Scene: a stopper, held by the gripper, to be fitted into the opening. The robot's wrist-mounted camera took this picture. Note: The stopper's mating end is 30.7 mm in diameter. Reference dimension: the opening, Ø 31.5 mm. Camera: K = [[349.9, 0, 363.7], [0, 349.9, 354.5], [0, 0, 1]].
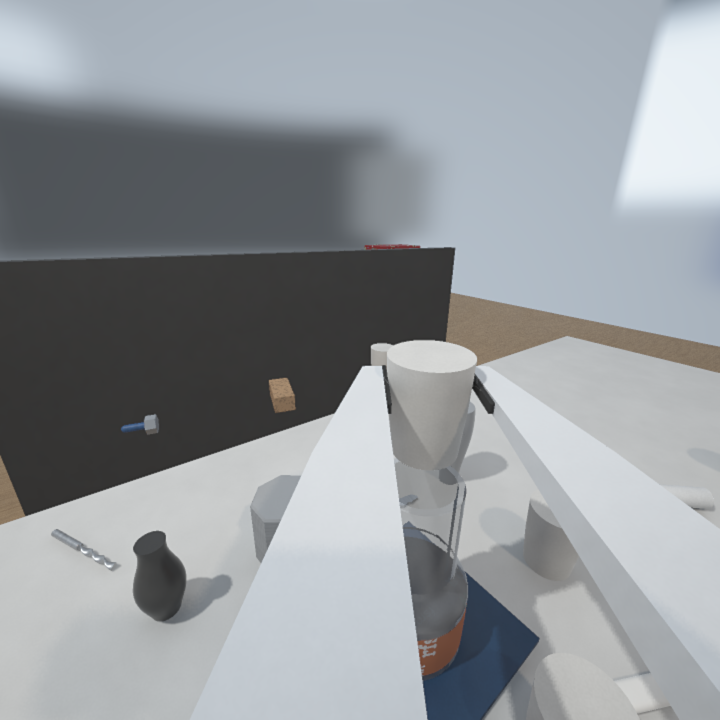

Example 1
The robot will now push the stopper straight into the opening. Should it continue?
Yes. It's lined up and straight, so slide it straight in.
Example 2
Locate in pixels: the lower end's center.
(424, 448)
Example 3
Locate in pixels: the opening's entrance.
(421, 481)
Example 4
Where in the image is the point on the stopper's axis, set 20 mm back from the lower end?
(427, 405)
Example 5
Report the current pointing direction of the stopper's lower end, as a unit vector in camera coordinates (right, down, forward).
[0.00, 0.93, 0.36]
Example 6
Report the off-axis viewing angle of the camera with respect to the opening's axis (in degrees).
50
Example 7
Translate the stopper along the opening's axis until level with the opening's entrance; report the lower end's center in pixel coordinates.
(421, 481)
